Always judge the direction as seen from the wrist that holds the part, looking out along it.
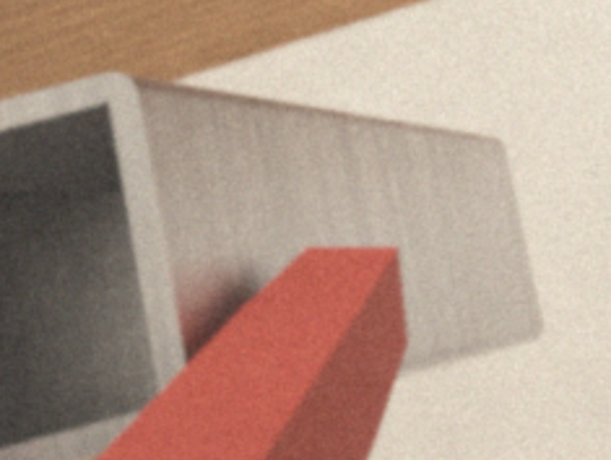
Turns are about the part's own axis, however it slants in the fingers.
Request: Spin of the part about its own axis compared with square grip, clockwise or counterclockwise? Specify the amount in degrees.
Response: counterclockwise, 16 degrees

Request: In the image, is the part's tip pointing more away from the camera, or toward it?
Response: away

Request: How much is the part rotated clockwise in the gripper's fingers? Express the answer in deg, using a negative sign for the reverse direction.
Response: -16
